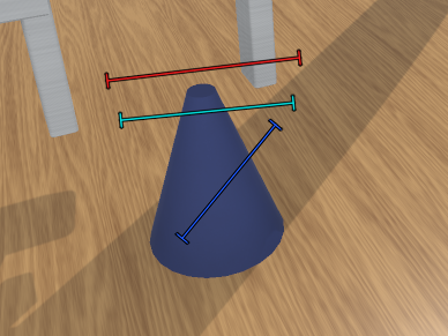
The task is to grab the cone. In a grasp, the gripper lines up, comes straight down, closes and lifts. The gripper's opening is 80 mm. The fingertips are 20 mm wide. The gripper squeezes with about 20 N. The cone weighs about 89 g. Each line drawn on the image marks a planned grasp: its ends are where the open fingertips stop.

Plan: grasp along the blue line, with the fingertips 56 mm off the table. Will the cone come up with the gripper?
No.
